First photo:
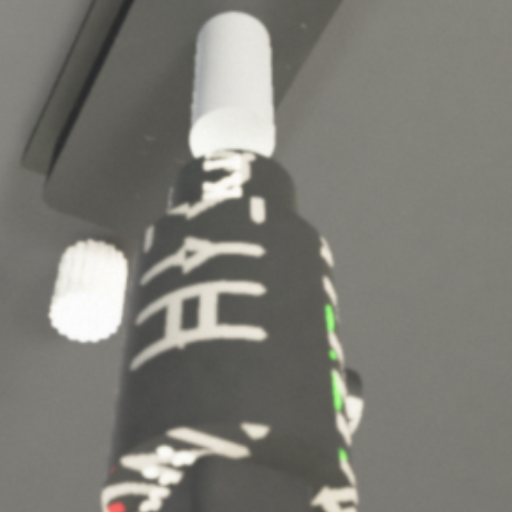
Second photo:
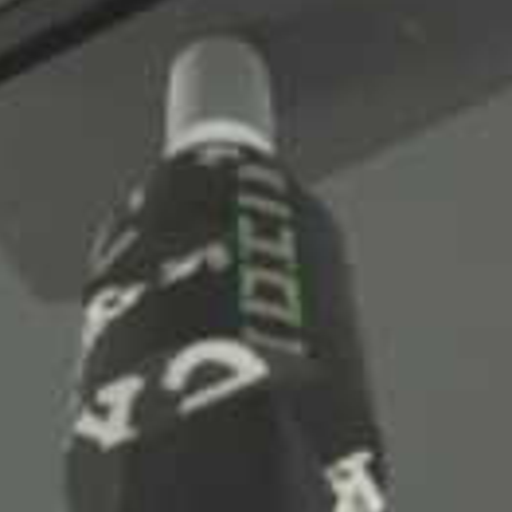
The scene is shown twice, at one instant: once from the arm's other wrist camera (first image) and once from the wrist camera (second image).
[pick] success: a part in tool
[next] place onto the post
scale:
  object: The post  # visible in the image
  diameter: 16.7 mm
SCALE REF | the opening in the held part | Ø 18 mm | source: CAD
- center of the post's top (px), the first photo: (232, 141)
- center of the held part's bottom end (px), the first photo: (233, 197)
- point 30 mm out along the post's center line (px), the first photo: (230, 248)
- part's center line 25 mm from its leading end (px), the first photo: (232, 299)
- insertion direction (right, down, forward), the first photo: [0.02, -0.51, 0.86]
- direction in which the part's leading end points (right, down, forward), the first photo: [0.02, -0.51, 0.86]
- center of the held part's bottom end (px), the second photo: (221, 215)
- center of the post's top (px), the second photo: (220, 171)
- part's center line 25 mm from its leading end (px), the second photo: (222, 304)
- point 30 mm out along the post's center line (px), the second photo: (221, 266)
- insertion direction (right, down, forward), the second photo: [-0.03, -0.44, 0.90]
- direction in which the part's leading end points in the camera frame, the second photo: [-0.04, -0.44, 0.90]
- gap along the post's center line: 16 mm
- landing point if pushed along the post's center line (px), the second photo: (220, 167)
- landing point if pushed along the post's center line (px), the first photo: (234, 143)
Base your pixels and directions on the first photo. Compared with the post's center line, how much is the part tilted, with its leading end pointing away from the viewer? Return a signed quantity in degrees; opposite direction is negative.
0
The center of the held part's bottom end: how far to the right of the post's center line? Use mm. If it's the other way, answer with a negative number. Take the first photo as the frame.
0
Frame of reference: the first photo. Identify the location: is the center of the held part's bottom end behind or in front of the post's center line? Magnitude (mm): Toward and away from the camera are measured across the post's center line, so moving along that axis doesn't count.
behind, 1 mm
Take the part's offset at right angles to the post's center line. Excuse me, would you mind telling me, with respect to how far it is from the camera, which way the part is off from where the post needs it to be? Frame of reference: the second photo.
Too near the camera
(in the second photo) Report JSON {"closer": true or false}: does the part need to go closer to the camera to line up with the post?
{"closer": false}
